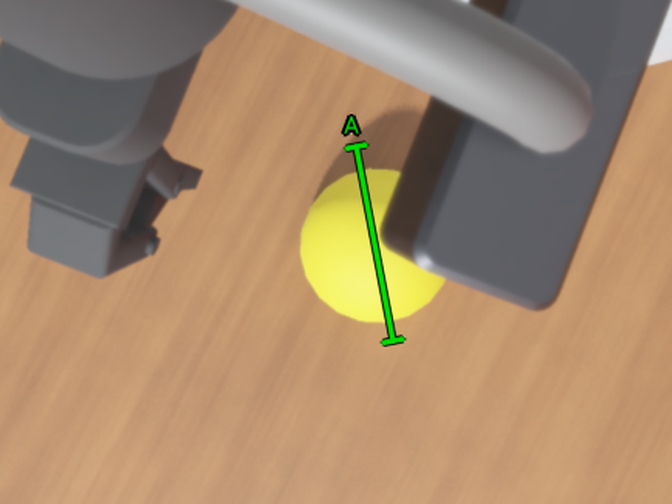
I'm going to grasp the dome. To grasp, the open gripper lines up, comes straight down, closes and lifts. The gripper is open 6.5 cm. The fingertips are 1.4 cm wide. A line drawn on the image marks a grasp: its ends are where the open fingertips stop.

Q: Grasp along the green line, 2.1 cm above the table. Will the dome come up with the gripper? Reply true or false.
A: false
